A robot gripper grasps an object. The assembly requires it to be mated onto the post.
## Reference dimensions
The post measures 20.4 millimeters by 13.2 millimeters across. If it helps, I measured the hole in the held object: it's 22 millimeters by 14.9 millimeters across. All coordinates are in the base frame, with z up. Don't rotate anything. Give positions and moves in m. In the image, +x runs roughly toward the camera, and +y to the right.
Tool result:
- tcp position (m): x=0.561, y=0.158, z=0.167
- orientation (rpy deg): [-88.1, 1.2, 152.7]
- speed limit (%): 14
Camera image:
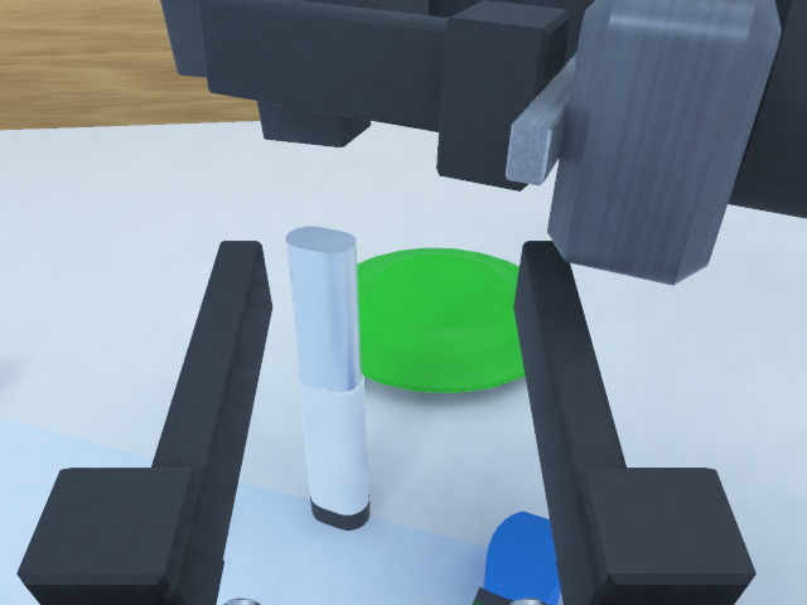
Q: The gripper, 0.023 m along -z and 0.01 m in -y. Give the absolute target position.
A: x=0.561, y=0.148, z=0.144

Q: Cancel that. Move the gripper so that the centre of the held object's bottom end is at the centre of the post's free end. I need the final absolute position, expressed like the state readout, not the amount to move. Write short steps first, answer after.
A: Now at x=0.561, y=0.158, z=0.167
Move by x=0.014, y=-0.001, z=-0.025
x: 0.561 + 0.014 = 0.575
y: 0.158 - 0.001 = 0.157
z: 0.167 - 0.025 = 0.142
=> x=0.575, y=0.157, z=0.142
